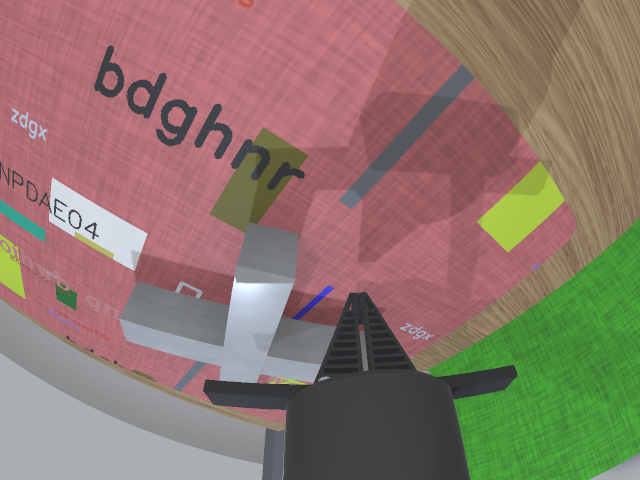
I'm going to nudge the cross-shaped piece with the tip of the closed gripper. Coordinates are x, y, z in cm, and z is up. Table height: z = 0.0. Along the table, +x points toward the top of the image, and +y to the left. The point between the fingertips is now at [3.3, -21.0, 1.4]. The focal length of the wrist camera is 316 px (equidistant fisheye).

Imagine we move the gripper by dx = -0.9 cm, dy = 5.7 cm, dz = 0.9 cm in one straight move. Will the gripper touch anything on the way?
Yes

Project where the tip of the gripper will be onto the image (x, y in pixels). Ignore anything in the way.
[244, 319]
